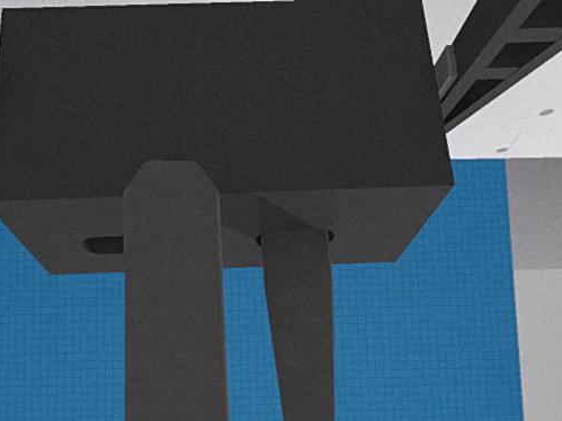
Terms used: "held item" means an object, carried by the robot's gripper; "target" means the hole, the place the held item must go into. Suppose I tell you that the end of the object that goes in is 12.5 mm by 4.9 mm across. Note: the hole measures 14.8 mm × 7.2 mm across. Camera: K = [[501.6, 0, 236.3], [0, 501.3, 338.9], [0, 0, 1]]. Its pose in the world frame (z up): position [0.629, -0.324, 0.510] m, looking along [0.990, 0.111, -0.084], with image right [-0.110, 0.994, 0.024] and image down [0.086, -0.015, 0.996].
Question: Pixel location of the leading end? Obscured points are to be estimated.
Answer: (171, 166)

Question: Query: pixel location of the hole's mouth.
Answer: (122, 245)

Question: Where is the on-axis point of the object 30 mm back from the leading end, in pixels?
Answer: (176, 389)

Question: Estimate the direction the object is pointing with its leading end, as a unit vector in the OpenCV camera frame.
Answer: [-0.05, -0.98, 0.21]

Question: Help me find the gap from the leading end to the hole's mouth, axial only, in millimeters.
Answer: 1.8 mm

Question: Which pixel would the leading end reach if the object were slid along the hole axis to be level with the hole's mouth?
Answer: (171, 155)

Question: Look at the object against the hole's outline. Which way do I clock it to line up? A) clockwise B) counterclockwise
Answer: B

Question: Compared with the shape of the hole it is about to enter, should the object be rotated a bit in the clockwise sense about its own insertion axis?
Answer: No

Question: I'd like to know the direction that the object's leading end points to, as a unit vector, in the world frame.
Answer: [0.13, -0.01, -0.99]

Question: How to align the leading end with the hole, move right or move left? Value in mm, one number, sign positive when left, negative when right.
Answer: 7.4

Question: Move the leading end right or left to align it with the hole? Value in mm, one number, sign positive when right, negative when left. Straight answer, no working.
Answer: -7.4

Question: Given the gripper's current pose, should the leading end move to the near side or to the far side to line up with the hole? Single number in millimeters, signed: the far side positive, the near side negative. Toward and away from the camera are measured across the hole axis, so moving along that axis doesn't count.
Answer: 28.0

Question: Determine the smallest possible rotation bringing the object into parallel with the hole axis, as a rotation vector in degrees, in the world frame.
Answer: [1, -3, 0]

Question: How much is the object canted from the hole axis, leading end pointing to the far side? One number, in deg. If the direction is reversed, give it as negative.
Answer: -3

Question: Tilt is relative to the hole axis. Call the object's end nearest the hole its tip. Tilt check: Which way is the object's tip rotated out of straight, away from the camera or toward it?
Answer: The tip is rotated 3° toward the camera.

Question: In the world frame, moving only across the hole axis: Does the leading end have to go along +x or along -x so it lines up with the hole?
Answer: +x

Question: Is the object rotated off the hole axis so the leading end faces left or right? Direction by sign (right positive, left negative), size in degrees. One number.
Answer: -1

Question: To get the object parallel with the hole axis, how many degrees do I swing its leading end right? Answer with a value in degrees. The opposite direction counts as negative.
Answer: 1

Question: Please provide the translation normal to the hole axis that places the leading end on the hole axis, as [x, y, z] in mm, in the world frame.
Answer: [26.9, -9.6, 4.9]
